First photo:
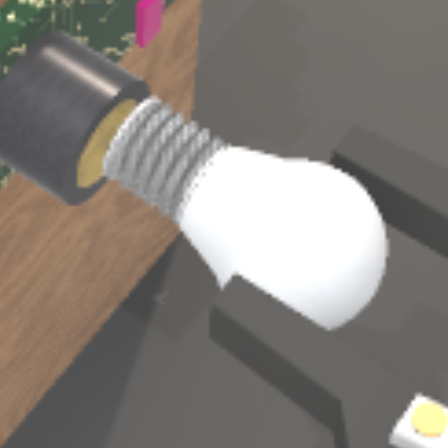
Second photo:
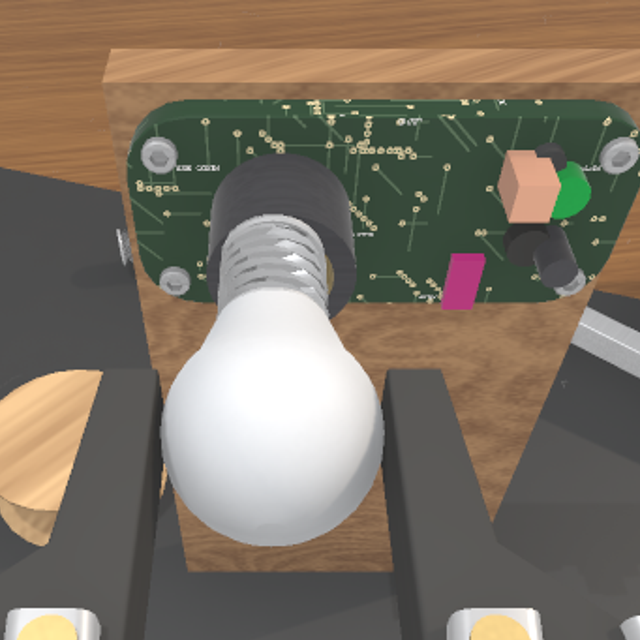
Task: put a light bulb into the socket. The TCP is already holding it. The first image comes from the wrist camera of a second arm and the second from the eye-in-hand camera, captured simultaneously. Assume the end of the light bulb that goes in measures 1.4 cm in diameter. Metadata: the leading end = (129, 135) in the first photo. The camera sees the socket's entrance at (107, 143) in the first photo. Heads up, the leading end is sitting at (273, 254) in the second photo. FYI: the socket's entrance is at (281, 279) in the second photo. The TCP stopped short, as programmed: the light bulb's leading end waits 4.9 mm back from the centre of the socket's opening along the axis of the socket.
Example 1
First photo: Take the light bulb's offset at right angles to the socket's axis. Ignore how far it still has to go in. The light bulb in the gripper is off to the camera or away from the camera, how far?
To the camera, 8 mm.
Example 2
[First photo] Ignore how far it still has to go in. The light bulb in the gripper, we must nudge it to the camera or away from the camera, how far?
Away from the camera, 8 mm.
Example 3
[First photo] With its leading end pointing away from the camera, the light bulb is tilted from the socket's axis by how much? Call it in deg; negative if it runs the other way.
-2
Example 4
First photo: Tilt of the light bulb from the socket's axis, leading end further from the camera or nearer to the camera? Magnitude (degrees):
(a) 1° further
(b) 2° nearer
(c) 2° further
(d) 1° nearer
b
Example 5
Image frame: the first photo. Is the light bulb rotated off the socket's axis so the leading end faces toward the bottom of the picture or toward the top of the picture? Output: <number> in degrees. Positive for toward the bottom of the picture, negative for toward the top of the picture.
-2
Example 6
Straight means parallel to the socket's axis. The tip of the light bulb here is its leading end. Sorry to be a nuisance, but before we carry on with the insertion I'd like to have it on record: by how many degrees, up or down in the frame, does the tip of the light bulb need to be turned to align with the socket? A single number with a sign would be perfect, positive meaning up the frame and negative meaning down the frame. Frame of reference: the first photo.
-2°
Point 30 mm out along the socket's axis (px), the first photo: (275, 248)
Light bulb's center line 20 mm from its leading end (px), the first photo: (243, 211)
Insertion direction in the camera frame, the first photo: [-0.82, -0.50, 0.28]
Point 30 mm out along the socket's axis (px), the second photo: (283, 442)
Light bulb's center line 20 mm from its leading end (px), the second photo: (272, 370)
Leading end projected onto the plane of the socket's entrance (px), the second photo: (273, 232)
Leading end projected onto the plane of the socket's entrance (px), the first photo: (102, 118)
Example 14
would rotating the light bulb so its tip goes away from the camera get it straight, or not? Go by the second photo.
yes
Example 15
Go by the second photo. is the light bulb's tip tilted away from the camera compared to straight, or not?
no
